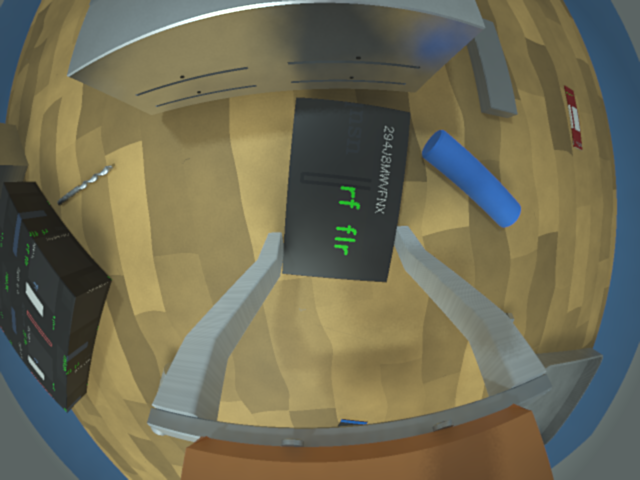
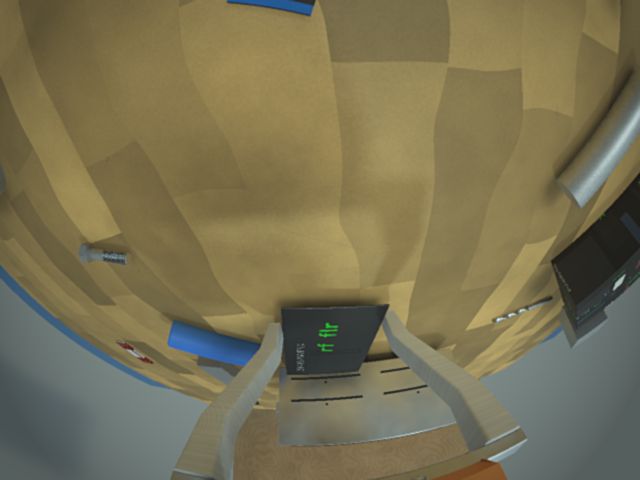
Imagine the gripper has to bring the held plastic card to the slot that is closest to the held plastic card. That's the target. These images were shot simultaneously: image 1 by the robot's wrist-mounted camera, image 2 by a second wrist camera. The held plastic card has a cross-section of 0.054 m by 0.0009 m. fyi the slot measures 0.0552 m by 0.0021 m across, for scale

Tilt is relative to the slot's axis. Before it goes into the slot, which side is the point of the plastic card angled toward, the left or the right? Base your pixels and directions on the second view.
It's angled toward the left.
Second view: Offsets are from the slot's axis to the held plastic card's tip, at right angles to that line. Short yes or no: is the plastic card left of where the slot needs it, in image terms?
Yes
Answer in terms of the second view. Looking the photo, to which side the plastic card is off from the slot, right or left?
Left
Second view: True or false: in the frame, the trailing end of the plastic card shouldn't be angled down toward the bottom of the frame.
False
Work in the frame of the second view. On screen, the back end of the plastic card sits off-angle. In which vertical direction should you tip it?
Down
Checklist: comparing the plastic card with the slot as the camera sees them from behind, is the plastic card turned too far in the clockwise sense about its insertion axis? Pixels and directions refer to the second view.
No
